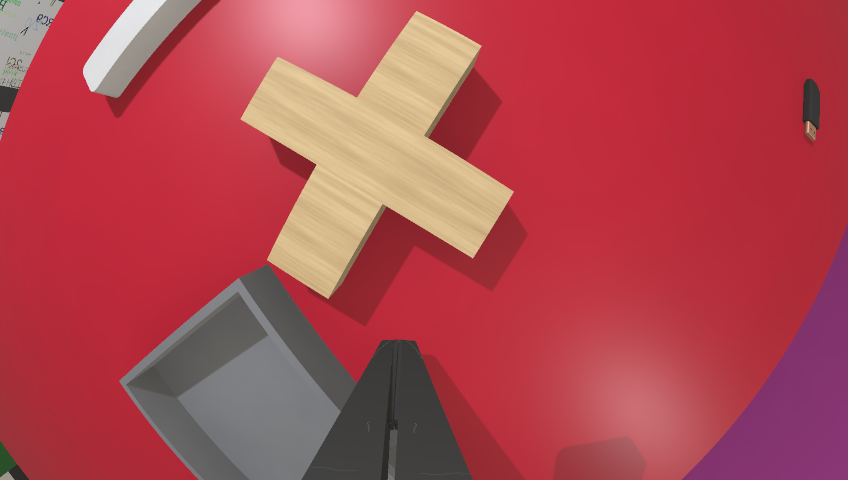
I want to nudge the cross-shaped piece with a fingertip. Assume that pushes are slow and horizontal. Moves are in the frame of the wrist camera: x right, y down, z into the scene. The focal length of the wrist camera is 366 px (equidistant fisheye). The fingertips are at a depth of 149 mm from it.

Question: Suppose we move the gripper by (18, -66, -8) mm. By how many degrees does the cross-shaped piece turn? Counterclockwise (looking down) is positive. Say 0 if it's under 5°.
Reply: 20

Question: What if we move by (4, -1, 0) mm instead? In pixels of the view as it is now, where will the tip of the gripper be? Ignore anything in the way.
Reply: (408, 344)

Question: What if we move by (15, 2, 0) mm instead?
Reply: (435, 350)

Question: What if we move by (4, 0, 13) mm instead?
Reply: (409, 338)
